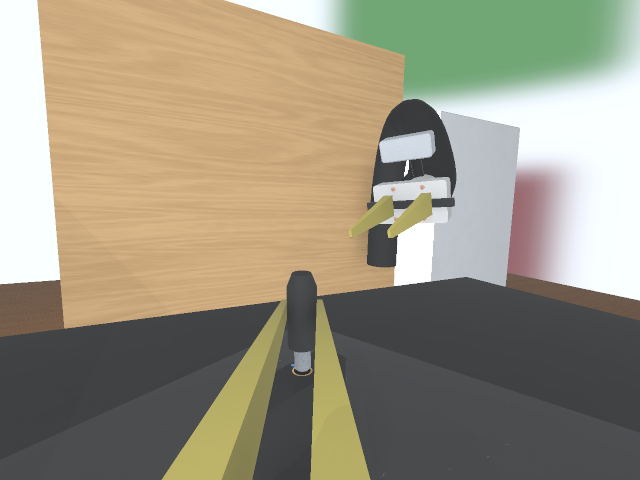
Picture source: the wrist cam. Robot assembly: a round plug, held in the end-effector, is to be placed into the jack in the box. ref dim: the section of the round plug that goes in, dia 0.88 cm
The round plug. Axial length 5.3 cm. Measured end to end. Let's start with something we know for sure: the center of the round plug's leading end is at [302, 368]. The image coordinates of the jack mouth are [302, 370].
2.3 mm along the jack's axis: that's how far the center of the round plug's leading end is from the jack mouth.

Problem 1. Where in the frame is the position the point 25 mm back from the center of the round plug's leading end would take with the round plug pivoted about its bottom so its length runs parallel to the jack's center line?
[303, 324]
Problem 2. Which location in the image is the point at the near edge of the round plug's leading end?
[302, 372]
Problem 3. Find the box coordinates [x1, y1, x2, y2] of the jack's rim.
[293, 365, 310, 375]
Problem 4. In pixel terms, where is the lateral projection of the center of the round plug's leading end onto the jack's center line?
[302, 366]
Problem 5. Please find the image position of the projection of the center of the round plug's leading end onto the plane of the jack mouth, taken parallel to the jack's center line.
[302, 372]
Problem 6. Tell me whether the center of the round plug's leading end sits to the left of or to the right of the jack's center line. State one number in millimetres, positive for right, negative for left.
0.2
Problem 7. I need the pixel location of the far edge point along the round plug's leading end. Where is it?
[302, 365]
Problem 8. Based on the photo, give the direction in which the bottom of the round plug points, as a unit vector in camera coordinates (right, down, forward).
[0.00, 0.99, 0.17]
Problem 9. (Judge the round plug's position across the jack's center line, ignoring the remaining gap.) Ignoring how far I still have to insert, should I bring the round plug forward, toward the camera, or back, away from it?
I should bring it back.
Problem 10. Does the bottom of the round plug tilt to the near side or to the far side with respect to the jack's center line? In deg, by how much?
3.1° to the far side
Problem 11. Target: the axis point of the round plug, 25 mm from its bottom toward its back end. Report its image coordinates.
[302, 325]
